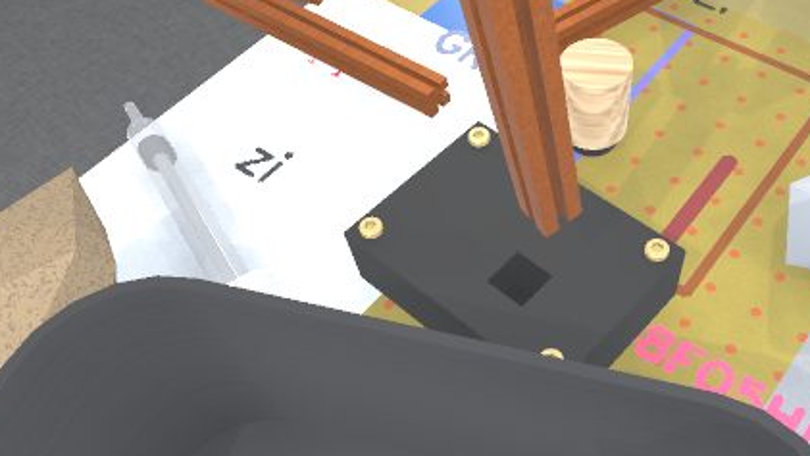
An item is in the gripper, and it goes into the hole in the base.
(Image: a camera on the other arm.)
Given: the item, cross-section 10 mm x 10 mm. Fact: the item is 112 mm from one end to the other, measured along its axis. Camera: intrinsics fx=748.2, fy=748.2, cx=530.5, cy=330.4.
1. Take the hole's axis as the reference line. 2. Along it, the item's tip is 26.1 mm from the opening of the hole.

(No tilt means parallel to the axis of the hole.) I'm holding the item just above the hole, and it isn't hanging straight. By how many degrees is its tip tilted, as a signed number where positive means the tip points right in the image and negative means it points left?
6°
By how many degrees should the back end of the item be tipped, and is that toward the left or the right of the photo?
6°, toward the right.
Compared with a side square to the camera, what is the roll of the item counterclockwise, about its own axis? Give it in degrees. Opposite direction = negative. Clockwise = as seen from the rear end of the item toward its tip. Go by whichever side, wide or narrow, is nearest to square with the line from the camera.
26
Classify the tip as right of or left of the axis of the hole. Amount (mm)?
right, 8.2 mm
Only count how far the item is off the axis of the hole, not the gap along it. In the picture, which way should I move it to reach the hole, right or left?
left
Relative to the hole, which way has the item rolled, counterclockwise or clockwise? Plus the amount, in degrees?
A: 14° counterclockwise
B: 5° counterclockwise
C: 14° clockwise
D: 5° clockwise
C
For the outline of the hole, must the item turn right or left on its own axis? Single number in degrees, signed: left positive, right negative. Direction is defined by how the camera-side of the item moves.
-14
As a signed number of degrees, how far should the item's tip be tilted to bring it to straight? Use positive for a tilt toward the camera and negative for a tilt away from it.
+9°
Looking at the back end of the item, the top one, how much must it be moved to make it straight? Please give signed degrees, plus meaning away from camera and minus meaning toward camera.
+9°
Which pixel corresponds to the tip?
(550,210)
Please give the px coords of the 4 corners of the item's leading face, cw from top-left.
(520,207), (555,182), (582,212), (546,238)
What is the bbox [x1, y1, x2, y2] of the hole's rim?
[486, 251, 552, 305]
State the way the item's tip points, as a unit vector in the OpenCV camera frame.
[0.13, 0.35, 0.93]
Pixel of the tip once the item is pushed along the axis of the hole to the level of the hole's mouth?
(551,275)
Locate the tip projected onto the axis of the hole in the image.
(514,212)
